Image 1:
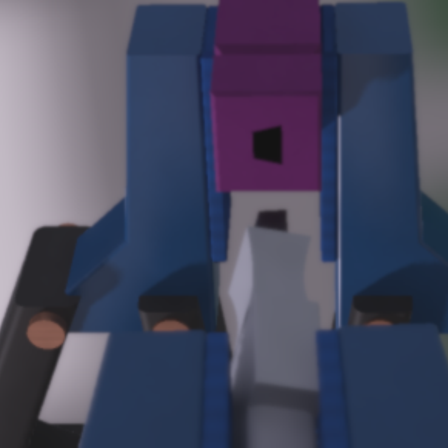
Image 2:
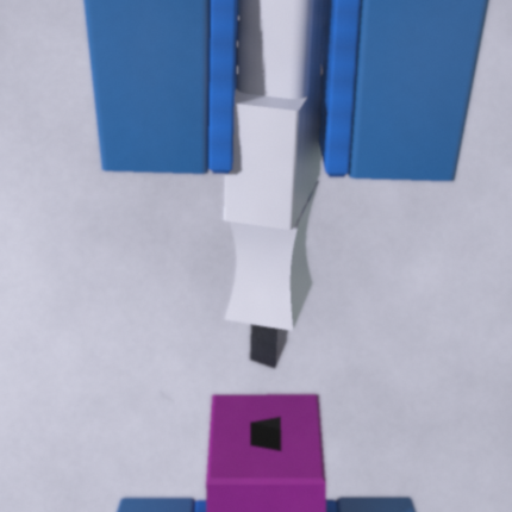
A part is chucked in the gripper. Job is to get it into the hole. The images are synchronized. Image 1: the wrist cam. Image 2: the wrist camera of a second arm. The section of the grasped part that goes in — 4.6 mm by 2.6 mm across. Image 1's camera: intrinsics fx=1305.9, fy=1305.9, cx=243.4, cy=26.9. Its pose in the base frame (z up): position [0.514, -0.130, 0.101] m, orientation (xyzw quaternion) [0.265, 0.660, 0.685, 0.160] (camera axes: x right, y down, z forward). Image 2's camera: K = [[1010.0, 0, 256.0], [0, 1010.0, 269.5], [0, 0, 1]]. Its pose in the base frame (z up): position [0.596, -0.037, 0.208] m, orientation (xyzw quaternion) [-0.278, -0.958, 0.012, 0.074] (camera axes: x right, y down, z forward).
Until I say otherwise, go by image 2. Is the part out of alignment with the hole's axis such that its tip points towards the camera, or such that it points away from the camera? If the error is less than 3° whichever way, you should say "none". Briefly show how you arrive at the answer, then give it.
If it were straight, the part would be seen about 54° from end-on
It's seen about 56° from end-on
Its back end leans 56 - 54 = 2° away from the camera, so its tip points towards the camera
Answer: none

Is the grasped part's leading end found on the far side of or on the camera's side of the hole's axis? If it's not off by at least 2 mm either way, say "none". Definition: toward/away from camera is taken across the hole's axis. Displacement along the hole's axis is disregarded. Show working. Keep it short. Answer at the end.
Image 2: tip at (267, 353), hole at (265, 433)
Image 1: tip at (268, 224), hole at (267, 145)
Let g be the gap along the axis, d the offset away from image 2's camera, and s the offset to the right in image 2
s ≈ 0.2 mm
In image 2 it looks 7.1 mm out along the axis: 0.77 g + 0.64 d = 7.1
In image 1 it looks 7.5 mm out along the axis: 0.64 g - 0.77 d - 0.03 s = 7.5
Solving: g = 10.2 mm, d = -1.2 mm
Answer: none

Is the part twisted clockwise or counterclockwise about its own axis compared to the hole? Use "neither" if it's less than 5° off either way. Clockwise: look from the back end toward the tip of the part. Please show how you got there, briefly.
Across its tip, its midline runs from (253, 351) to (281, 356)
Matched to the hole, that would run from (253, 353) to (282, 354)
So it's rolled about 14° clockwise
Answer: Clockwise

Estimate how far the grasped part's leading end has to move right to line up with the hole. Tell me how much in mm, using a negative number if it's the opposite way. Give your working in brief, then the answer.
Tip at (267, 353), hole at (265, 433)
Gap along the axis ≈ 10.3 mm
Pushed straight in, it lands at (268, 442)
Its miss has a component of 2.3 px right
Scale that way ≈ 10.46 px/mm
Offset = 2.3 / 10.46 = 0.2 mm
Answer: -0.2

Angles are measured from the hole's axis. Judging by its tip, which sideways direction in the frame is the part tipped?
Left
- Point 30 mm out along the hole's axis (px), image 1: (260, 378)
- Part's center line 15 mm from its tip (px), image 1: (271, 341)
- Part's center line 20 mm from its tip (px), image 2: (276, 145)
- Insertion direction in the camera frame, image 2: [0.01, 0.86, 0.51]
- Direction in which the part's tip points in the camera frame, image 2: [-0.03, 0.88, 0.48]
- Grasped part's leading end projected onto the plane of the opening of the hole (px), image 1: (269, 154)

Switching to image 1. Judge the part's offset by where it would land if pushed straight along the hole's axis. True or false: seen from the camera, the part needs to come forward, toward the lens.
True
